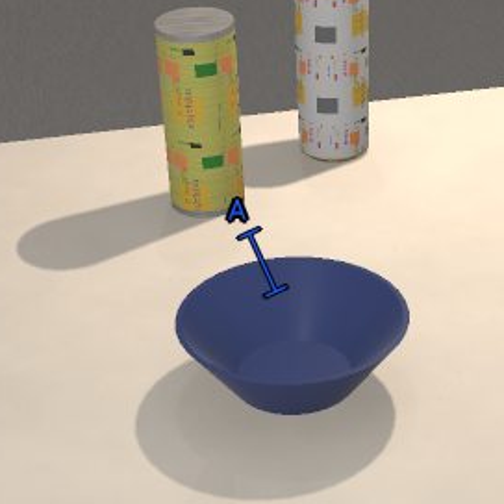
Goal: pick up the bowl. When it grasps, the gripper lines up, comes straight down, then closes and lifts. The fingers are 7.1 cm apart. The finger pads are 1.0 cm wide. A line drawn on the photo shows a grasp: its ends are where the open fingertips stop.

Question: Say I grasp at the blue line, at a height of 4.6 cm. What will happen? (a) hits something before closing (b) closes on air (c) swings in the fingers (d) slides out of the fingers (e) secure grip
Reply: b
